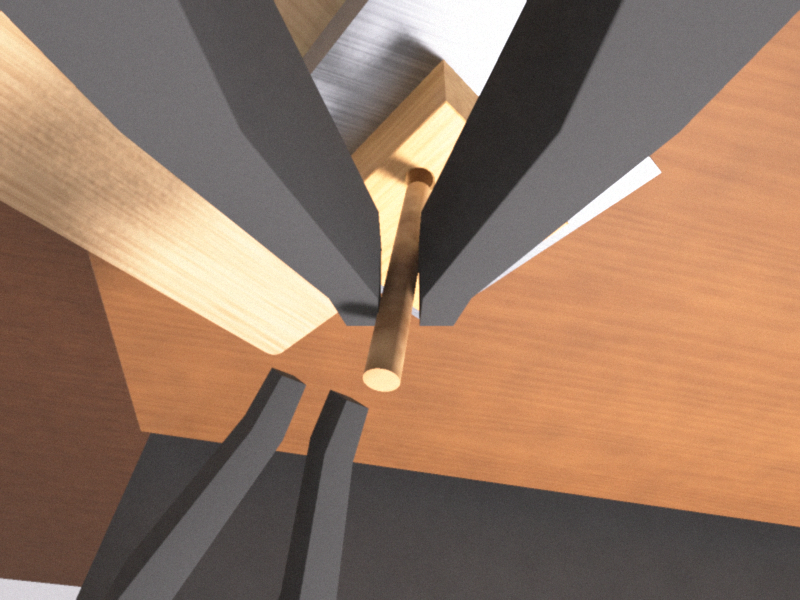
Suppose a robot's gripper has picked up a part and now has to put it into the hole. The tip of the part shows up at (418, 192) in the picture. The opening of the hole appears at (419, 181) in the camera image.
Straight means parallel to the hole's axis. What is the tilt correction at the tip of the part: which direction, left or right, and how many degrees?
Left, 5°
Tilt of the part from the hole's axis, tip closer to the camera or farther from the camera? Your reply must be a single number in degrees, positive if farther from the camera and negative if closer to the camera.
0
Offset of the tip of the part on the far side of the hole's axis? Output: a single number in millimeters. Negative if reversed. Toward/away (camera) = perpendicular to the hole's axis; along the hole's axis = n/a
-0.3
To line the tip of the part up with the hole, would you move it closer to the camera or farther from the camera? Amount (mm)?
0.3 mm farther
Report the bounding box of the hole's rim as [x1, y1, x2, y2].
[405, 168, 433, 192]
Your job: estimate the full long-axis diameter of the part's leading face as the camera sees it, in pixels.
25
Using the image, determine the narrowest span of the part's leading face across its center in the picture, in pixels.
22
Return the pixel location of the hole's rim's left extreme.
(405, 180)
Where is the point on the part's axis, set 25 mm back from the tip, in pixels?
(408, 240)
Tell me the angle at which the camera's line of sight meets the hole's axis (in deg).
31
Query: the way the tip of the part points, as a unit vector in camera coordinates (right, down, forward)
[0.13, -0.70, 0.70]
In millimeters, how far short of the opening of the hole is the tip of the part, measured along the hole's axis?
7.5 mm
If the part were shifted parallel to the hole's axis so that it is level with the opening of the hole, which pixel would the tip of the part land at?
(418, 180)
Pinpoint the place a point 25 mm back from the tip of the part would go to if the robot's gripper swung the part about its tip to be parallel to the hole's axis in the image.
(416, 241)
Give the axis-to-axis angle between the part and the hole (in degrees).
5
